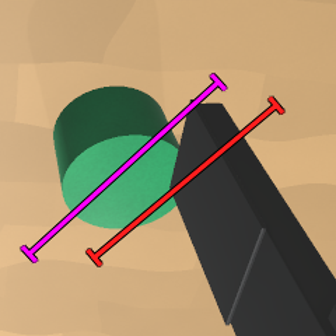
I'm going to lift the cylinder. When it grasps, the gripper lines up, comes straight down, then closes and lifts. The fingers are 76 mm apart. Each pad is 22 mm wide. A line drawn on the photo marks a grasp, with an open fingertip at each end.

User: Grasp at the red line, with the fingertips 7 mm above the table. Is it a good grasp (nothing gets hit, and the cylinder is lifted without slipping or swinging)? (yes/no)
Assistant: no
